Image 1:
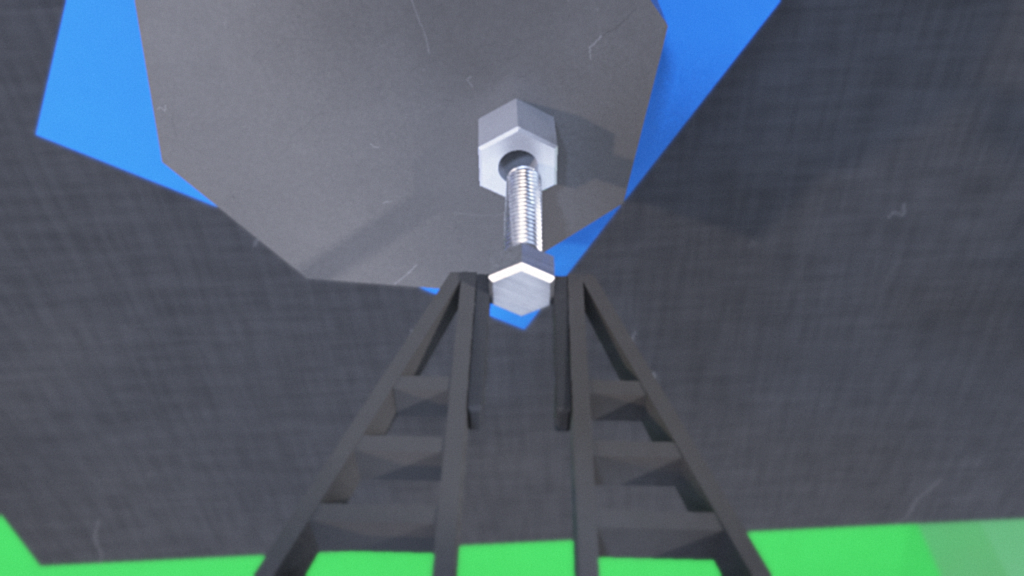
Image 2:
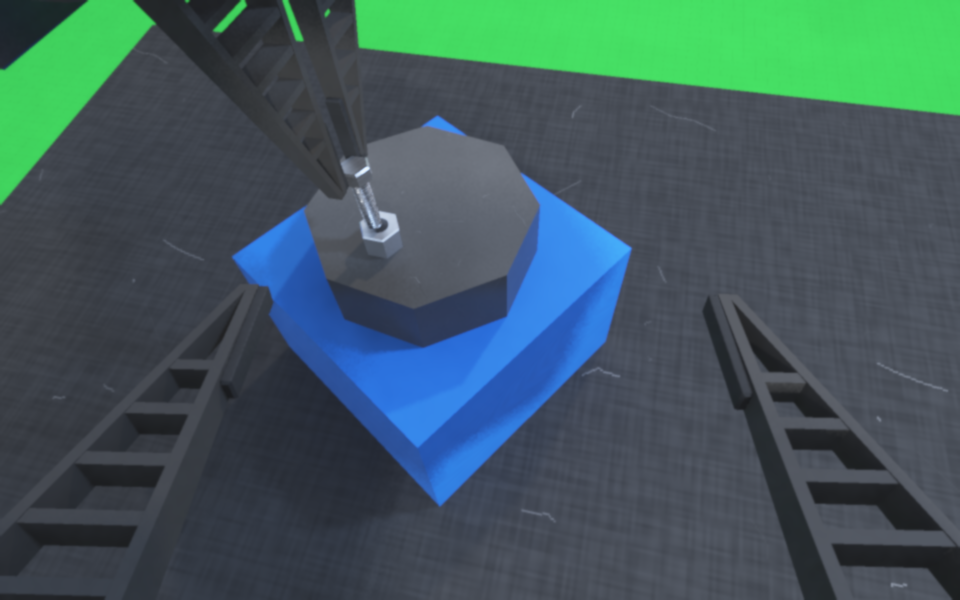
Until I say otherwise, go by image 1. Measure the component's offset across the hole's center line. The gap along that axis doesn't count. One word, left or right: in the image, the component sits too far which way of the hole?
right

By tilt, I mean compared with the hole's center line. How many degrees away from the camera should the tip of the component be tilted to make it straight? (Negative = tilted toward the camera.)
4°

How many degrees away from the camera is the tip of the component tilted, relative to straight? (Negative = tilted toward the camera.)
-4°

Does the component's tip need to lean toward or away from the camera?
It needs to lean away from the camera.

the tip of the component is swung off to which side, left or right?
right

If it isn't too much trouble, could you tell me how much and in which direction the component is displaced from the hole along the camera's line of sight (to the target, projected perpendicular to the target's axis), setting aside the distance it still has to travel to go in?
1.1 mm away from the camera

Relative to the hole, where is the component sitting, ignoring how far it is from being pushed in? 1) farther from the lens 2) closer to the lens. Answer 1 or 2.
1
